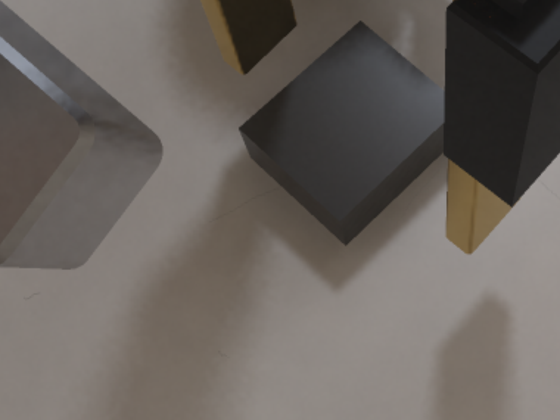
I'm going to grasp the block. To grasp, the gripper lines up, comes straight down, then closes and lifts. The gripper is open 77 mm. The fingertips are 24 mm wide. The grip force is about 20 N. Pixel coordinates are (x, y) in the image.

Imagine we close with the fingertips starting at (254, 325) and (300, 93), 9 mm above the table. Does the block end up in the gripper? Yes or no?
No
